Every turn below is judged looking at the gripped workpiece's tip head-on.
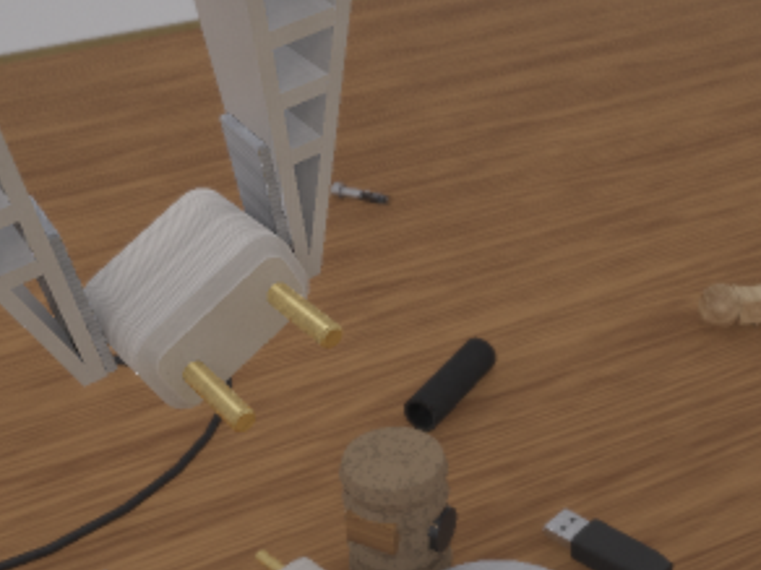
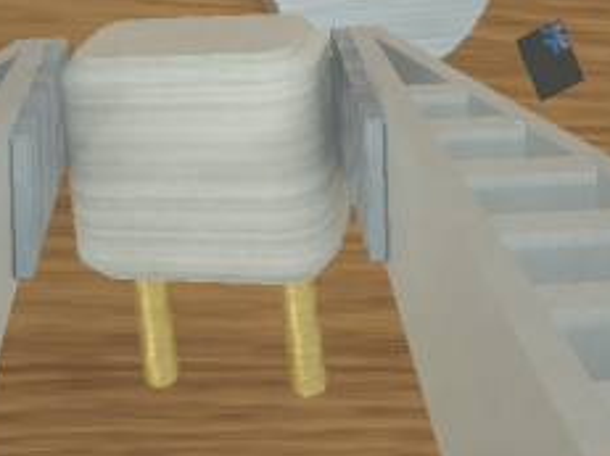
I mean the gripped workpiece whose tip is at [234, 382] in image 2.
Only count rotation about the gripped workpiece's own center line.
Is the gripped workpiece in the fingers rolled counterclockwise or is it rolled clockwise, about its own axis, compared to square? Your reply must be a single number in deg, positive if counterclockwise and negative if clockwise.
+18
